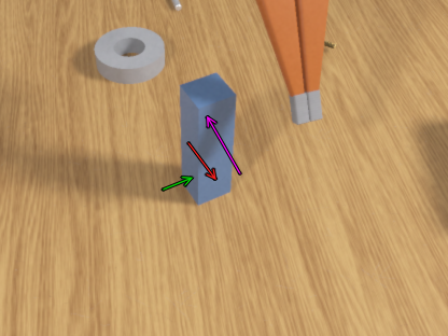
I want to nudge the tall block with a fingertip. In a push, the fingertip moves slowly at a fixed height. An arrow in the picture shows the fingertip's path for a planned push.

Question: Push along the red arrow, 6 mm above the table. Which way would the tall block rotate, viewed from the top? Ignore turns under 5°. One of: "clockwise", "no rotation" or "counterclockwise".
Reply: clockwise
